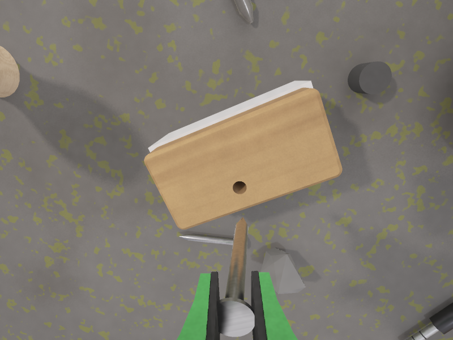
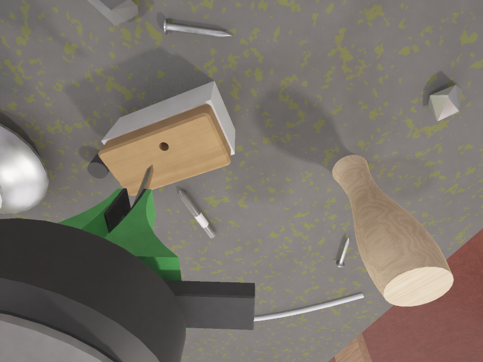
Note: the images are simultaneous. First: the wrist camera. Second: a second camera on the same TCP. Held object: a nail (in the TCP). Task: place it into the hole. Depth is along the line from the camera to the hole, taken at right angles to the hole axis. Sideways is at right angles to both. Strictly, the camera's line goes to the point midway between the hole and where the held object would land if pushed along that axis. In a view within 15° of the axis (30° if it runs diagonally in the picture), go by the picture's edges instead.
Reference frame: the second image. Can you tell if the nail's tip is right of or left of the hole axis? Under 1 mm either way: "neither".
Left
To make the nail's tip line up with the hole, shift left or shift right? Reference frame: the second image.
Right
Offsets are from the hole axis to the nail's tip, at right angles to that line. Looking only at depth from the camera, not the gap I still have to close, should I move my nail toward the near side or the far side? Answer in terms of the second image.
Toward the far side.
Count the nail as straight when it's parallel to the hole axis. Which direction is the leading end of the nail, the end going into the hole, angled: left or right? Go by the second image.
left
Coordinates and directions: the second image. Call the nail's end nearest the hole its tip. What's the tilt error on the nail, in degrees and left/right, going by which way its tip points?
2° left
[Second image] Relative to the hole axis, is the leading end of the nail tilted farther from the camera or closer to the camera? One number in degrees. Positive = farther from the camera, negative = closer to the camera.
2
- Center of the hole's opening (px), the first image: (239, 187)
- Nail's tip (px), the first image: (242, 218)
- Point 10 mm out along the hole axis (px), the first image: (239, 195)
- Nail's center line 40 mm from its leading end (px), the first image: (235, 293)
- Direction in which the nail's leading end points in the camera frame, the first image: [0.11, -0.32, 0.94]
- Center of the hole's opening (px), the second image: (163, 146)
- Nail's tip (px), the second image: (152, 165)
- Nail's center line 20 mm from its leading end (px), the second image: (145, 183)
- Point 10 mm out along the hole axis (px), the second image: (160, 153)
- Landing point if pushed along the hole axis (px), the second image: (161, 144)
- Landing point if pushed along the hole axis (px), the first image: (242, 191)
